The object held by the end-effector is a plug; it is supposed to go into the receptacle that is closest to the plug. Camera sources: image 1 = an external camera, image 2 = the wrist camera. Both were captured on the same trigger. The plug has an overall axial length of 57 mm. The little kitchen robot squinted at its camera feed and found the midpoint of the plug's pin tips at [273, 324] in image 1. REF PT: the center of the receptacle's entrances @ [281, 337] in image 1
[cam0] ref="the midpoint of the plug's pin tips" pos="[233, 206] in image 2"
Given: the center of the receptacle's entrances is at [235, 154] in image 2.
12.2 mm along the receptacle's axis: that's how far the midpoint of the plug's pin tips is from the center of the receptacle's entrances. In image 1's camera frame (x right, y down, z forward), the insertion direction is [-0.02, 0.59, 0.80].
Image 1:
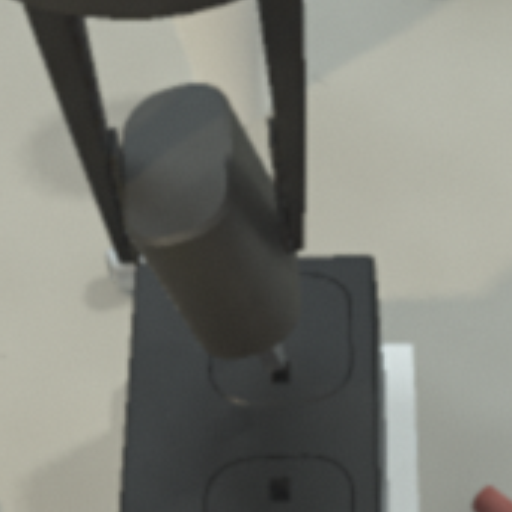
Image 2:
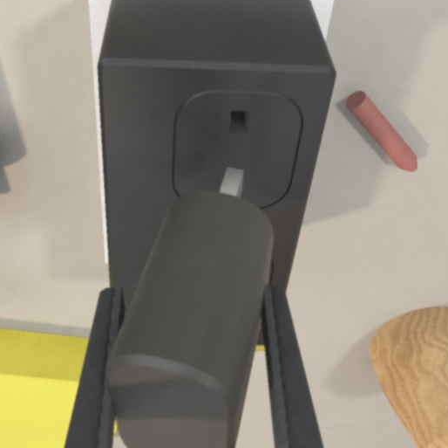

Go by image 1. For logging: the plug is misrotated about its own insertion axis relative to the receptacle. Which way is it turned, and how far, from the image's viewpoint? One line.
counterclockwise 3 degrees

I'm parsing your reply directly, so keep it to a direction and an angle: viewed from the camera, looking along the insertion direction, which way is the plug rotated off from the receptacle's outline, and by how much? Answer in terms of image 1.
counterclockwise 3°

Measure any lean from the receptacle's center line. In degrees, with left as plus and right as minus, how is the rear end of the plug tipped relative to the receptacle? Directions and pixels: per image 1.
+16°

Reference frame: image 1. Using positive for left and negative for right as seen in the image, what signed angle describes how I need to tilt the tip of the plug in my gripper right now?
16°

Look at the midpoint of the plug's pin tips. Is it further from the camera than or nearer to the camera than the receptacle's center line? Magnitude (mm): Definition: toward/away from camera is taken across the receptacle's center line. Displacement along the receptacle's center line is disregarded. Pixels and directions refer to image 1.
nearer, 7.1 mm

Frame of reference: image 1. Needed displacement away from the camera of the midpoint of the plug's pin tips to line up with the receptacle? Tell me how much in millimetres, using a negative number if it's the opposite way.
7.1

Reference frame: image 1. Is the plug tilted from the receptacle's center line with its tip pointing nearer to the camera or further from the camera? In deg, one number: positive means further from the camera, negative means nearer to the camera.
2

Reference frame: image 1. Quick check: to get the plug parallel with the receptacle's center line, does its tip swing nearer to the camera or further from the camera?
nearer
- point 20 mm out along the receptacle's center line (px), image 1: [272, 278]
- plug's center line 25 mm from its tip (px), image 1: [232, 256]
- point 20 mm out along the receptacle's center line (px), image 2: [240, 208]
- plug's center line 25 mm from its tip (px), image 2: [210, 286]
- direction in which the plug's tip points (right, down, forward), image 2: [0.26, -0.64, 0.73]
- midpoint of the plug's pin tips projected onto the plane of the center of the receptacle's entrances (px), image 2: [231, 174]
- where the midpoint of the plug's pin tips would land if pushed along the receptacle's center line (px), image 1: [278, 360]

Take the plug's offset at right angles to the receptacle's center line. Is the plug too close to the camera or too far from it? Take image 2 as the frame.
Too far
